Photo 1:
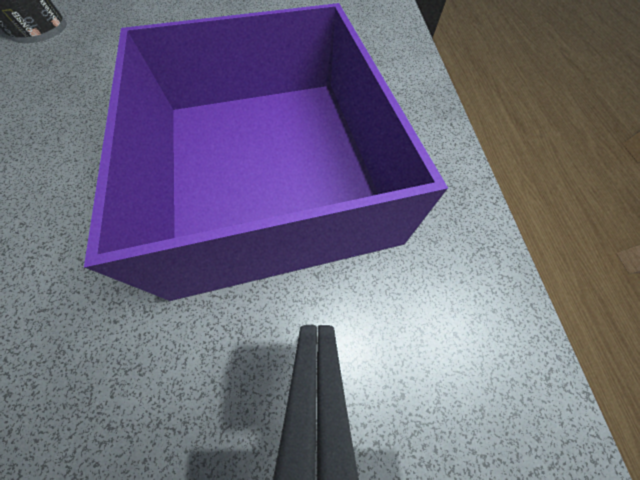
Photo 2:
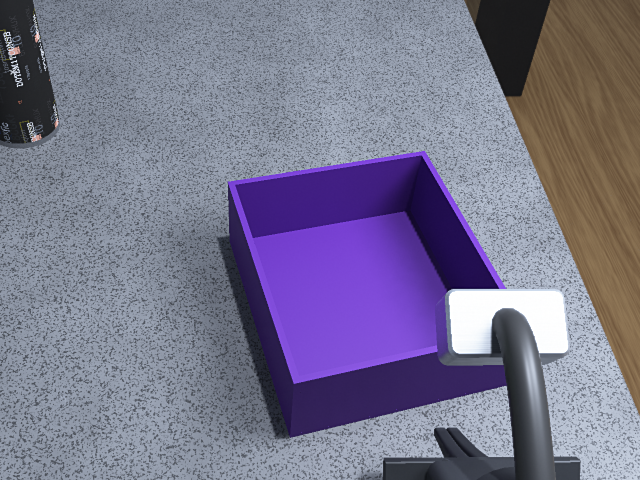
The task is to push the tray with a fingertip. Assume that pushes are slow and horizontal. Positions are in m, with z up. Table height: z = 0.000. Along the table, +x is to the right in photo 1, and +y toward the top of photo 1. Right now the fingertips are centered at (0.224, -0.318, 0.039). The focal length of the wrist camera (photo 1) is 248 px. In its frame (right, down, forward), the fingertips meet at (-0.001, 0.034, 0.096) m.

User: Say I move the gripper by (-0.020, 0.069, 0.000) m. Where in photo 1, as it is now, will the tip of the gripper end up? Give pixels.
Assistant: (277, 183)

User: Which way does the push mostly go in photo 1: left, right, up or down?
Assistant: up

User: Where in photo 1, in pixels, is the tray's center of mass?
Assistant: (266, 147)

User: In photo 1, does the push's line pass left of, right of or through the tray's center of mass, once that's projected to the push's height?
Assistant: Through it

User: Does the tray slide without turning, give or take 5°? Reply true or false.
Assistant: true

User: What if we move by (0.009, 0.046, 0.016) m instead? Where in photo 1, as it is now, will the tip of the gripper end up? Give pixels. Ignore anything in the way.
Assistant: (340, 206)

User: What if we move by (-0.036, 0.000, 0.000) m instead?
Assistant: (223, 330)

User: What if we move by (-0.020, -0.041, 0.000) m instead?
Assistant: (251, 466)

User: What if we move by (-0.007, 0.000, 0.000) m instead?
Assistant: (297, 329)

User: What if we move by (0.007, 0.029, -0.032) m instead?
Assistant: (330, 279)

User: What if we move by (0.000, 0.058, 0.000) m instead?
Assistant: (317, 202)

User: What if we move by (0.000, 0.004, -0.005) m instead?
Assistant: (317, 320)
